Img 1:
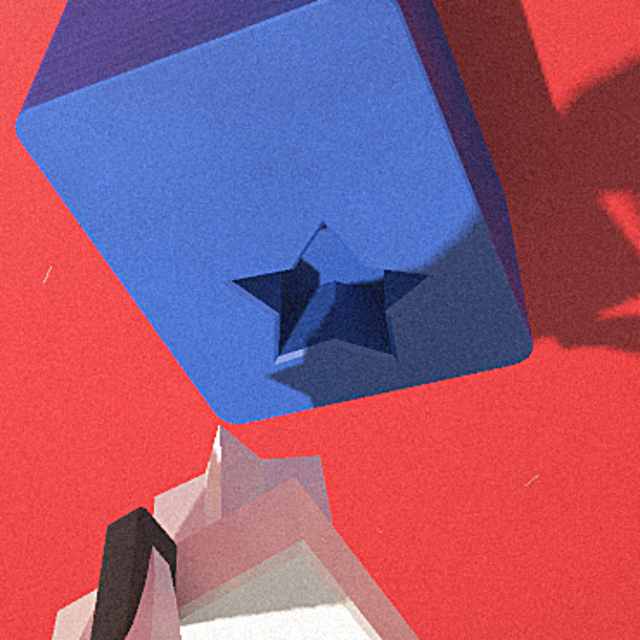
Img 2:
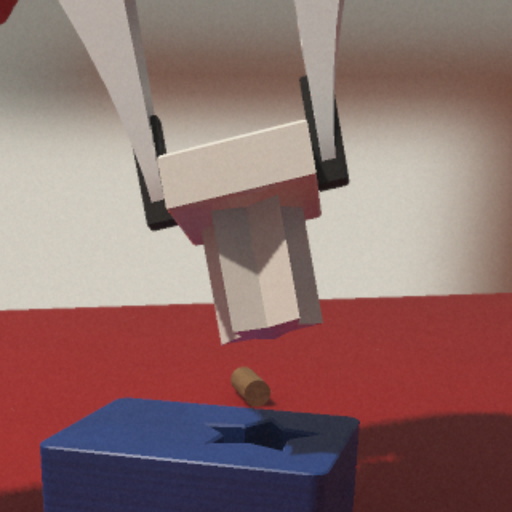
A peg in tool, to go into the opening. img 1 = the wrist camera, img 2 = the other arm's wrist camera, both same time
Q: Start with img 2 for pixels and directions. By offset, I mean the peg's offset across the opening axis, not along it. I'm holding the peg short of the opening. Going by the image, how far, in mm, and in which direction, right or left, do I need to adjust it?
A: 3.0 mm, left
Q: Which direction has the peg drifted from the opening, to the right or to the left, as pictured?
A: It has drifted to the right.
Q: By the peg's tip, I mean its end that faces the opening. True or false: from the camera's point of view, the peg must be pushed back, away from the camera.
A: True
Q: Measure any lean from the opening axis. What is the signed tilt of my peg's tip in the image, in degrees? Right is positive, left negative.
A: 12°
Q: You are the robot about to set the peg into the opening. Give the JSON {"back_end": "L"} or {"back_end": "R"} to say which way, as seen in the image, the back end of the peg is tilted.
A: {"back_end": "L"}
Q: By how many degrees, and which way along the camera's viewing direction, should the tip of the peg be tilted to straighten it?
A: 18° away from the camera
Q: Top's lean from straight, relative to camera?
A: 18° away from the camera.
